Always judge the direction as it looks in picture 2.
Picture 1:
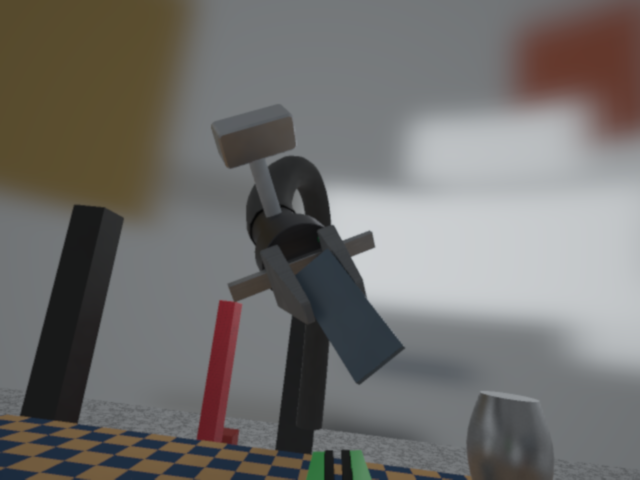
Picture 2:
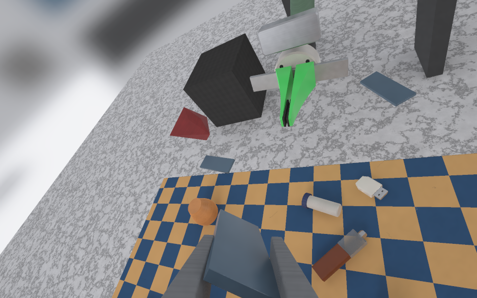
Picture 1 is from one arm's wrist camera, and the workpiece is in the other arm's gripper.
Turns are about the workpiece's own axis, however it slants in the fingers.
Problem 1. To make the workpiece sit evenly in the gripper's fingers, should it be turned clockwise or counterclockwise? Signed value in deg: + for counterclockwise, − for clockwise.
24
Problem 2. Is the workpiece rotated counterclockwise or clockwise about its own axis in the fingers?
Clockwise
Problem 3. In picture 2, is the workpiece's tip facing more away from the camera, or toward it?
Away
